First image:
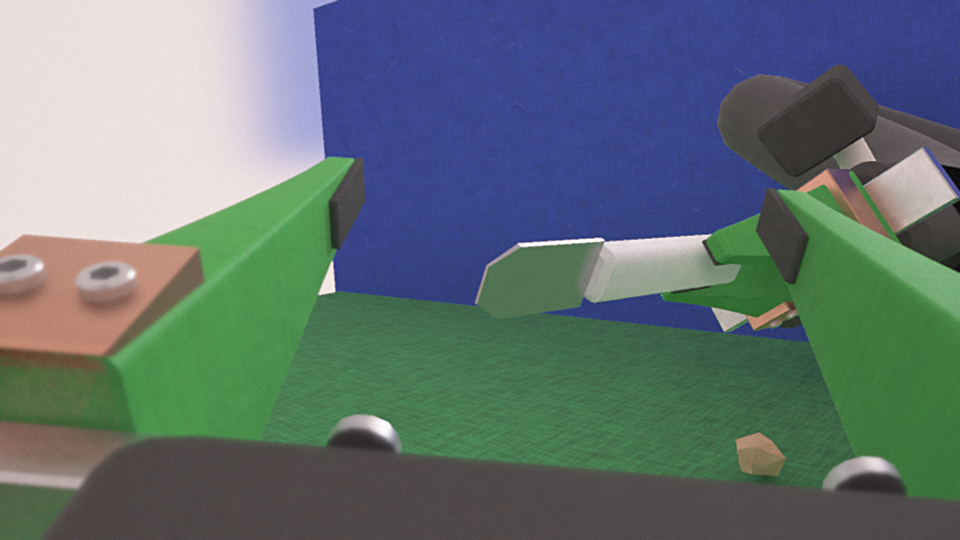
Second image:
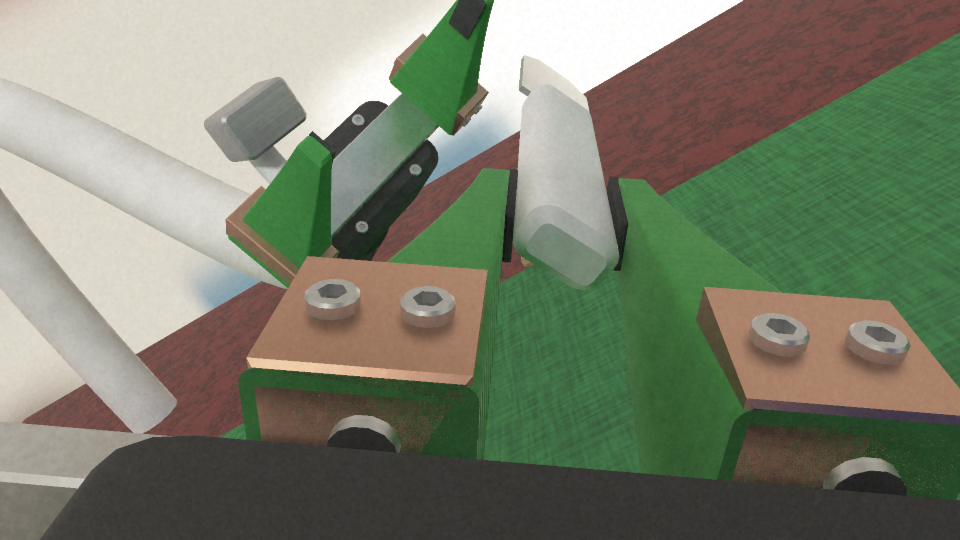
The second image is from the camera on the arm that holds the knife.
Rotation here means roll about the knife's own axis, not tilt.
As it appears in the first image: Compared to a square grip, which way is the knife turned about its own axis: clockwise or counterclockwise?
Counterclockwise

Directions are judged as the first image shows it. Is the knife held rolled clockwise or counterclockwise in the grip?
Counterclockwise

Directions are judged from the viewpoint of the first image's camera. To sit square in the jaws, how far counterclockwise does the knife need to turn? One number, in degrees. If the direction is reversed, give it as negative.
-30
